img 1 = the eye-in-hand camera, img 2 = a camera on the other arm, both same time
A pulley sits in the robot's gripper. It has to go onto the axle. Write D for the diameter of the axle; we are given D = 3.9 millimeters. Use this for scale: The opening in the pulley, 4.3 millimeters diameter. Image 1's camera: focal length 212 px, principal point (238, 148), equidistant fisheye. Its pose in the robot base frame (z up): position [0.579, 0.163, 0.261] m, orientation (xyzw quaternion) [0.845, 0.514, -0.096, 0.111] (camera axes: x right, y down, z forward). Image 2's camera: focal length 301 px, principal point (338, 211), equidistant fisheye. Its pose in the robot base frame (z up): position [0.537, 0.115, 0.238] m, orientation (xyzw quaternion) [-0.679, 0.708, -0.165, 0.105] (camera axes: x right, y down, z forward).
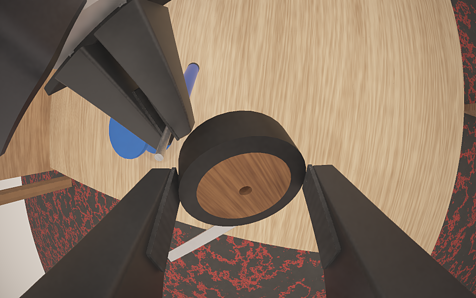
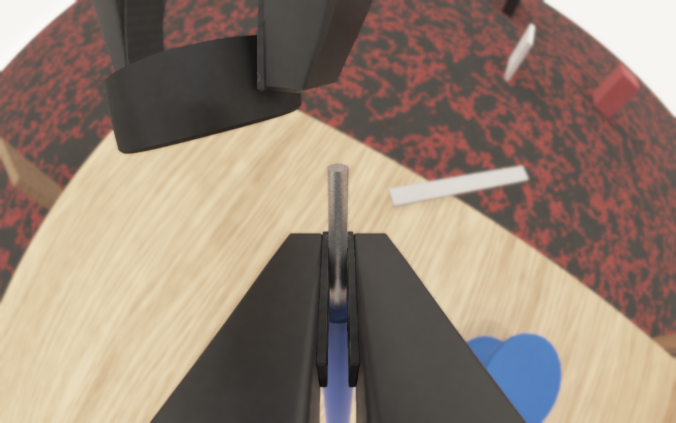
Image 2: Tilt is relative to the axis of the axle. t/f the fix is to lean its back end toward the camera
true

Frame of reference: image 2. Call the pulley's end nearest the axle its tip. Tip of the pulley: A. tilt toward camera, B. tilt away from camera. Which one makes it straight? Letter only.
B

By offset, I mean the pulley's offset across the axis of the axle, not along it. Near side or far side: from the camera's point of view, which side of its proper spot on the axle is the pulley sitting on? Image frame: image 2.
Far side

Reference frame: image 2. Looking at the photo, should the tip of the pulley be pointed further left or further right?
It should be pointed further left.

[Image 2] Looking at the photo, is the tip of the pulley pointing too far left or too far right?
It's pointing too far right.

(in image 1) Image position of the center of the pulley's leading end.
(236, 160)

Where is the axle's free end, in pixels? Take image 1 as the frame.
(158, 157)

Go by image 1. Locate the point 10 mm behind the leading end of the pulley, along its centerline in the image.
(242, 179)

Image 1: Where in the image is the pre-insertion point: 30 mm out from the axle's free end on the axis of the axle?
(140, 218)

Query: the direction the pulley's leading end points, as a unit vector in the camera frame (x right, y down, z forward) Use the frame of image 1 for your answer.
[-0.21, -0.61, 0.77]

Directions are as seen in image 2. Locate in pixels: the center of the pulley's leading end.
(209, 124)

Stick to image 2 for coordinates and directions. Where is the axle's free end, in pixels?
(338, 167)

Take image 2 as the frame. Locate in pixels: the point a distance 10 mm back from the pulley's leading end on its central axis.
(201, 81)

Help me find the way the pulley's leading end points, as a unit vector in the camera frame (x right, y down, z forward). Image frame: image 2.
[0.11, 0.89, 0.44]

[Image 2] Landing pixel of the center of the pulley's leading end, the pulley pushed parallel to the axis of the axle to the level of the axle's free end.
(213, 149)

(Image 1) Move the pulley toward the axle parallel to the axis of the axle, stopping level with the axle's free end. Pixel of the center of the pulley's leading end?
(234, 151)
